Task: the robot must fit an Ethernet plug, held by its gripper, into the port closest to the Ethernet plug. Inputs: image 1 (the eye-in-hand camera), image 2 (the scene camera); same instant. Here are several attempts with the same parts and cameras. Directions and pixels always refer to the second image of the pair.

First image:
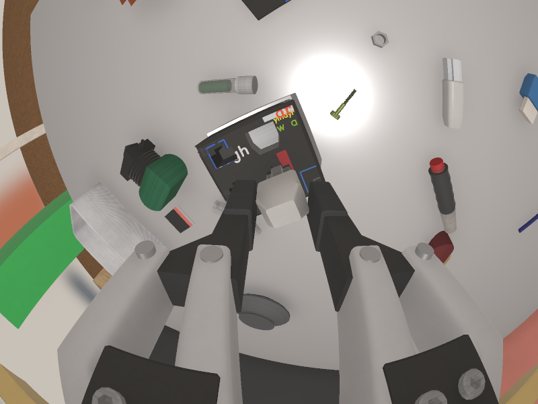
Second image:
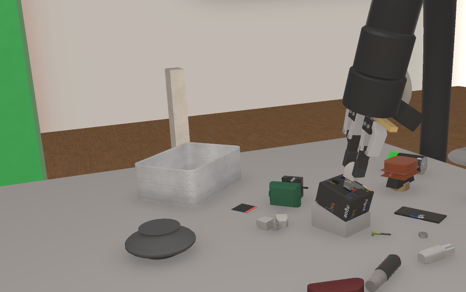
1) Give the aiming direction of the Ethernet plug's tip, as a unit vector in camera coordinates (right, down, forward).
[-0.12, 0.90, 0.43]

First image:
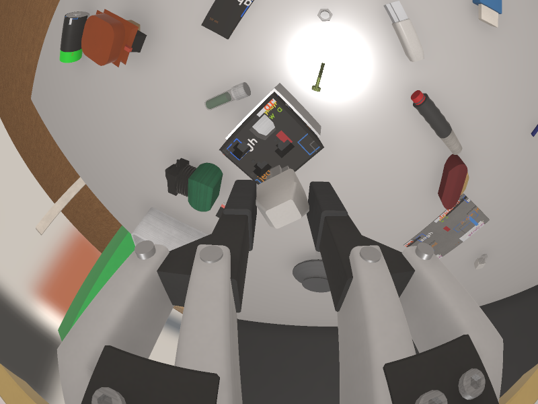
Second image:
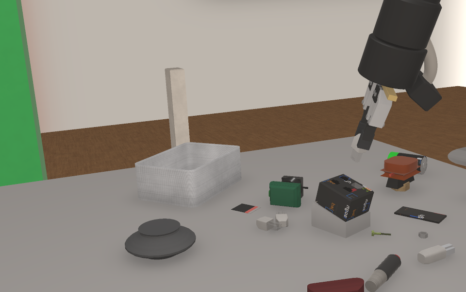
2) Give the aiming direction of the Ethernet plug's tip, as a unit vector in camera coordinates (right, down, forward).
[-0.20, 0.86, 0.46]

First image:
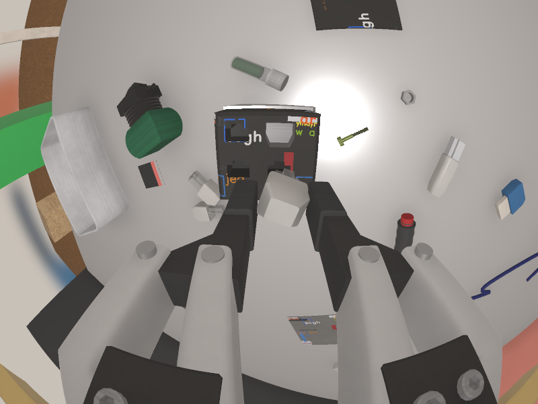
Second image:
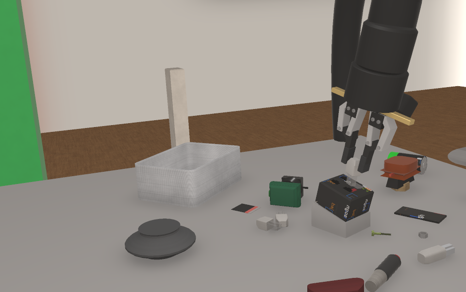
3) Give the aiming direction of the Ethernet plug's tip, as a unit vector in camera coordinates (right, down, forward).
[-0.11, 0.94, 0.33]

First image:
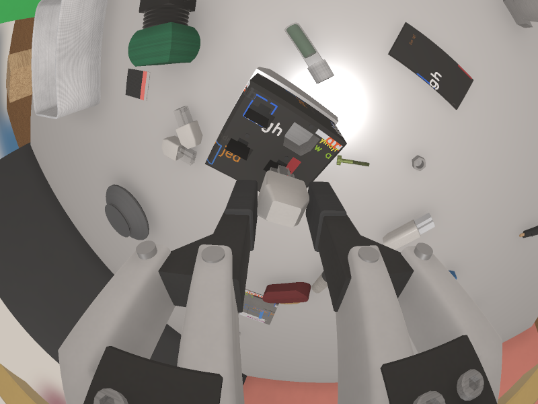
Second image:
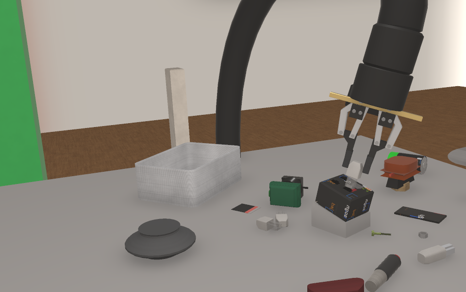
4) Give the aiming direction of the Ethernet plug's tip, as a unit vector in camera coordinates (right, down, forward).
[-0.23, 0.94, 0.24]
